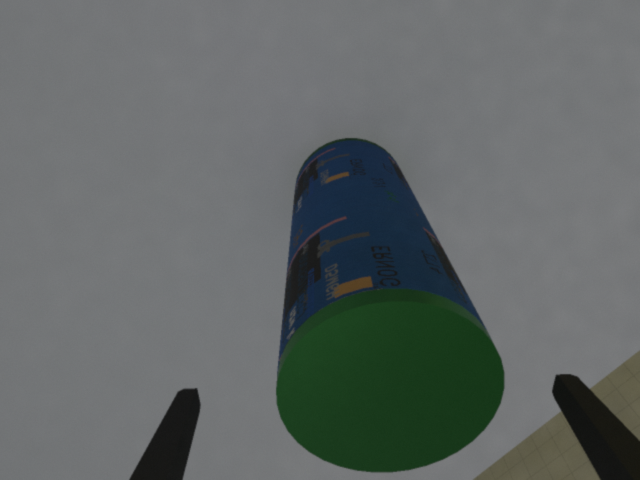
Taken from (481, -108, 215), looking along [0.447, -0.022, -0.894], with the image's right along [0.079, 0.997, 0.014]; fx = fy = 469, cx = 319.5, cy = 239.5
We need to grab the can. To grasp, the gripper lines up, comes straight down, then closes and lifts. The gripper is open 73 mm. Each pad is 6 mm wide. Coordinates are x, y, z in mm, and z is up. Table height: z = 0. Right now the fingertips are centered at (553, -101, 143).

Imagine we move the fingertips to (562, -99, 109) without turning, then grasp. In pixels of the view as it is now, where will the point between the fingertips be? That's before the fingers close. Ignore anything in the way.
(370, 323)

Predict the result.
It's held firmly, and lifts cleanly.

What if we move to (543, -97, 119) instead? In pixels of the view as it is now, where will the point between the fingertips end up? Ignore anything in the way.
(377, 284)

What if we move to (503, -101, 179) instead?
(412, 267)
